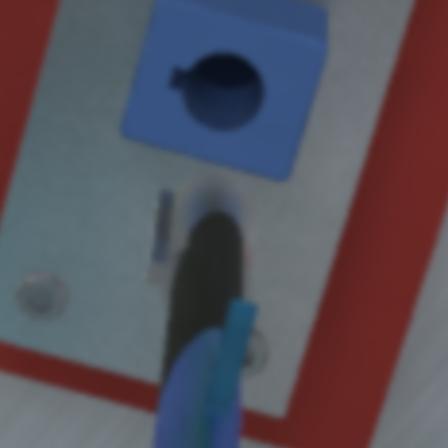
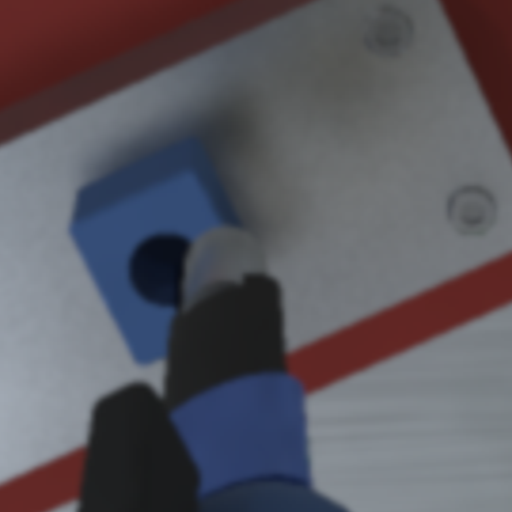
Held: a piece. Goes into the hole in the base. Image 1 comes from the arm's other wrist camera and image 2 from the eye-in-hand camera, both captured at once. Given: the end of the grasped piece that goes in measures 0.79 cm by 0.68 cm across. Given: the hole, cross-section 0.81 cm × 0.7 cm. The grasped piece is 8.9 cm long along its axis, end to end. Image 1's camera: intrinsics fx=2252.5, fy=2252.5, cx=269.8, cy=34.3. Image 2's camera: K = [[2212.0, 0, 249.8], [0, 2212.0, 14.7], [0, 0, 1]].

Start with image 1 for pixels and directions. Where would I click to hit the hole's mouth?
(223, 91)
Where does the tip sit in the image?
(212, 211)
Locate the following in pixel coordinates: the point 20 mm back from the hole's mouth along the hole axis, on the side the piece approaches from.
(212, 165)
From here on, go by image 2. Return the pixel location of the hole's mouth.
(166, 269)
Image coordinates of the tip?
(226, 264)
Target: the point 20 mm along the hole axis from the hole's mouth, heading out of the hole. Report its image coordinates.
(161, 344)
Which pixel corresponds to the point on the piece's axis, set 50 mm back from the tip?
(222, 488)
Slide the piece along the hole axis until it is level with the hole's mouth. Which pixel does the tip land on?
(225, 226)
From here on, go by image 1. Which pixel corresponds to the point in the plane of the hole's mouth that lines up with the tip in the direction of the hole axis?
(218, 167)
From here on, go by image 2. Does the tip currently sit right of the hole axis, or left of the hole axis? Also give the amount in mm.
Right, 5 mm
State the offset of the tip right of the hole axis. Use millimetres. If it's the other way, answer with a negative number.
5
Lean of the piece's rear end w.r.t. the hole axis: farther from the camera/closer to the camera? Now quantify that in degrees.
Closer, 1 degree
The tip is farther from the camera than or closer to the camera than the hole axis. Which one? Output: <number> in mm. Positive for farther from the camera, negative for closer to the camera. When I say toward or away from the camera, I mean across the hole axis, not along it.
-4
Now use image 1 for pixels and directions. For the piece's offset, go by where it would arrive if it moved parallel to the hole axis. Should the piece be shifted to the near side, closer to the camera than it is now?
Yes
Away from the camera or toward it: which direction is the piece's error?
Away from the camera.
